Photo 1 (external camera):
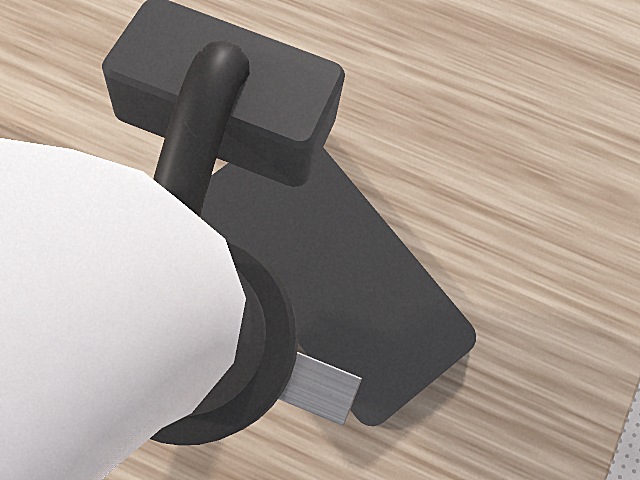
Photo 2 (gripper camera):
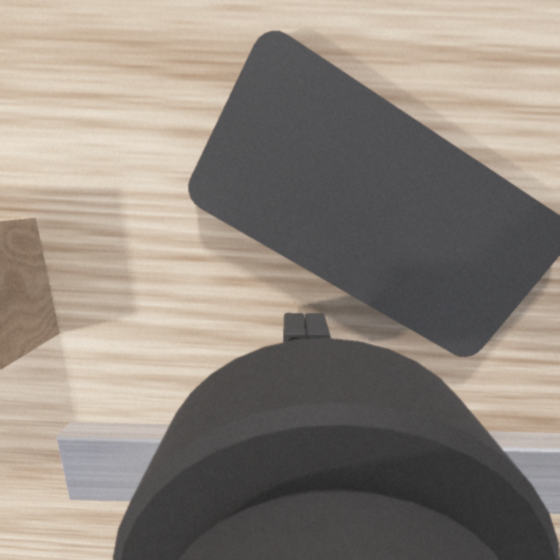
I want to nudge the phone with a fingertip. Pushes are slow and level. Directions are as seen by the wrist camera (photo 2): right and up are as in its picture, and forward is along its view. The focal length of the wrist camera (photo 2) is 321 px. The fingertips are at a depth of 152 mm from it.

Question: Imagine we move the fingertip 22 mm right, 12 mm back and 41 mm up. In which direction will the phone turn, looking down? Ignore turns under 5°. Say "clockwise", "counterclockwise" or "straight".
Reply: straight

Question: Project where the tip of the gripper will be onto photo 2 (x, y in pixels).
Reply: [356, 246]
